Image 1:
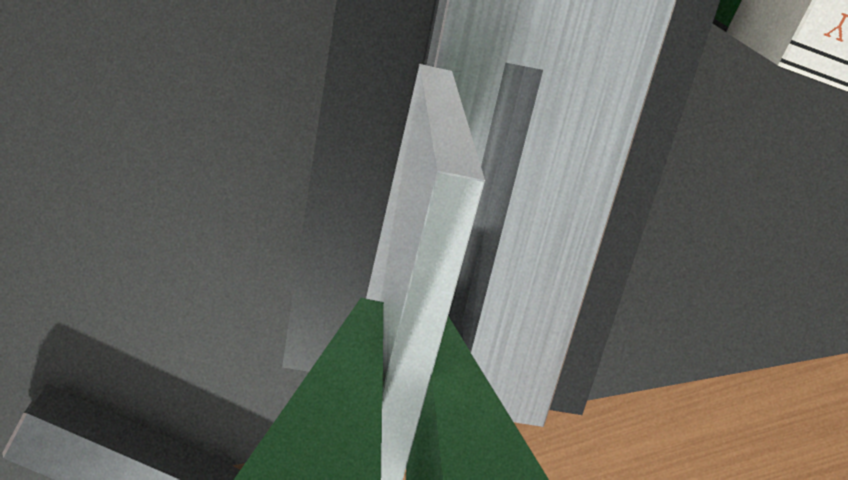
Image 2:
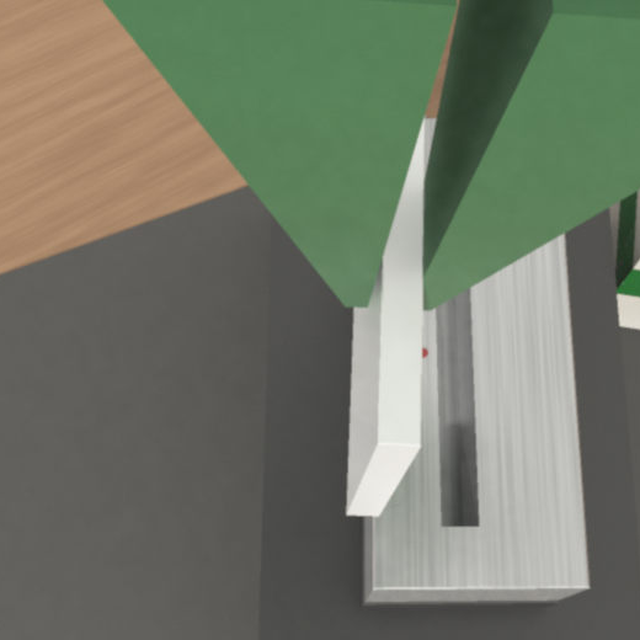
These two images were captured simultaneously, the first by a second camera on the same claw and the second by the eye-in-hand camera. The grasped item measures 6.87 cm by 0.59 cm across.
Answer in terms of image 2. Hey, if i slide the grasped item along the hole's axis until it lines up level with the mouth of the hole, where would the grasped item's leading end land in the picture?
(365, 353)
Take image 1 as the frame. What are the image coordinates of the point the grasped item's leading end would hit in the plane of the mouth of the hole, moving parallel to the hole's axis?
(396, 216)
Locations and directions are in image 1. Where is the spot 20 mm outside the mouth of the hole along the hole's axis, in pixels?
(491, 274)
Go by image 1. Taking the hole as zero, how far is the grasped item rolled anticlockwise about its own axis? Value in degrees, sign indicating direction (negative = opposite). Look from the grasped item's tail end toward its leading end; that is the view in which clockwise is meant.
-2
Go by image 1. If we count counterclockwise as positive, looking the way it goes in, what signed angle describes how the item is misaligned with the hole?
-2°
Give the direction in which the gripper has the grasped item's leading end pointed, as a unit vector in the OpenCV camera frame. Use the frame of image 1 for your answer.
[-0.04, -0.41, 0.91]
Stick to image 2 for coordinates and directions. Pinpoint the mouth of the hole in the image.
(454, 353)
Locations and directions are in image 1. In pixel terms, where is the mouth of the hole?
(484, 230)
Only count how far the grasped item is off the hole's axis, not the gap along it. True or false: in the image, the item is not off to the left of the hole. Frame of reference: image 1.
False
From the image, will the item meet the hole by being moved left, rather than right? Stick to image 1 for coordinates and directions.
No
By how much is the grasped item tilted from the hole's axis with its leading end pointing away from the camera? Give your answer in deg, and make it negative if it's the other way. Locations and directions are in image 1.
0
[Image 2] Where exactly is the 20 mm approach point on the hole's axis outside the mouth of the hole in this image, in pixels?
(468, 322)
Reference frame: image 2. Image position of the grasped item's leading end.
(368, 338)
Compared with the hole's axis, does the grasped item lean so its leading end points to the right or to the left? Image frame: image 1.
Left
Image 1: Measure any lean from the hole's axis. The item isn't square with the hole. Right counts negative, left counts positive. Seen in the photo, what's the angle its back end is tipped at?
-2°
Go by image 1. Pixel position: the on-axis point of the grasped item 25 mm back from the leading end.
(397, 298)
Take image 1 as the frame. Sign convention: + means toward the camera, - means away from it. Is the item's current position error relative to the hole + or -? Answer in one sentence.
The error is +.
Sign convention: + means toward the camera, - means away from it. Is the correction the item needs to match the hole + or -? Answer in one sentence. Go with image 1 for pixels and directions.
The correction is -.
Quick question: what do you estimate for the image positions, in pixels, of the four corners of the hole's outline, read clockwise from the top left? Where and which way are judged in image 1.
(505, 62), (543, 69), (466, 372), (433, 367)
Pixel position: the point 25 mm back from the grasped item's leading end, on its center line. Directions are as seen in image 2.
(381, 292)
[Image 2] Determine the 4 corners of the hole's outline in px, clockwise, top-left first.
(432, 197), (467, 198), (479, 526), (441, 527)
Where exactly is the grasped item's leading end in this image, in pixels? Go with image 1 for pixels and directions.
(395, 237)
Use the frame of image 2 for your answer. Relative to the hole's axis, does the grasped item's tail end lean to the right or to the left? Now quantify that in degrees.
Right, 2°
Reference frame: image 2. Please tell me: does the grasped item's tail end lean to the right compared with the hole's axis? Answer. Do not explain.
Yes
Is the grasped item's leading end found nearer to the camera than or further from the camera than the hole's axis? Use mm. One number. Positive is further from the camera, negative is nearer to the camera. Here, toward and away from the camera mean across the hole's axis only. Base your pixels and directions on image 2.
-6.0
